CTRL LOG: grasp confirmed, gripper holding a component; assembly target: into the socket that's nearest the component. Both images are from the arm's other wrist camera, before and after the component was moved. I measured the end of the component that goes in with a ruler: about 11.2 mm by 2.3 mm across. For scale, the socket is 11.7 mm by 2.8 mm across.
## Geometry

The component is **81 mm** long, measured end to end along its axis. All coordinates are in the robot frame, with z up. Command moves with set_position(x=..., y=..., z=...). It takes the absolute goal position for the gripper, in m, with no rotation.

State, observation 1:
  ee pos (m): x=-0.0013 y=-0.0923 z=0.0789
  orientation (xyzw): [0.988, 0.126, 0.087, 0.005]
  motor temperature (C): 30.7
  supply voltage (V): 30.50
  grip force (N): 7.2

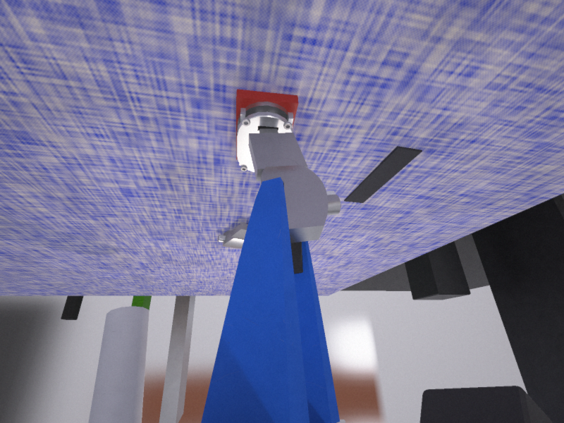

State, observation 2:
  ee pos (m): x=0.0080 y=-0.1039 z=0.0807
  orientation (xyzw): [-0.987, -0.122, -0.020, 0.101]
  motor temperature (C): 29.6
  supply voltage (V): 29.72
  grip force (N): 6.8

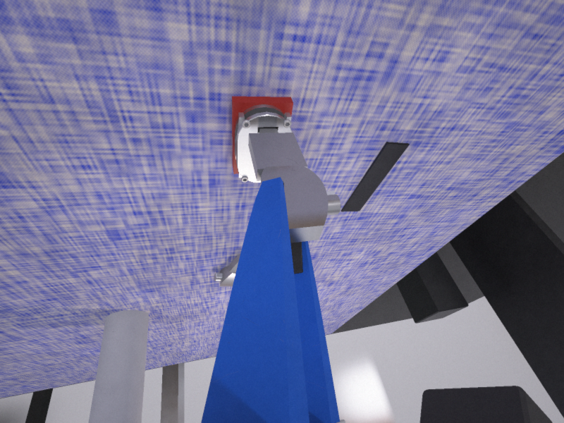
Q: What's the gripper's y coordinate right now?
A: -0.1039 m

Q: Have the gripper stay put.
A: set_position(x=0.0080, y=-0.1039, z=0.0807)
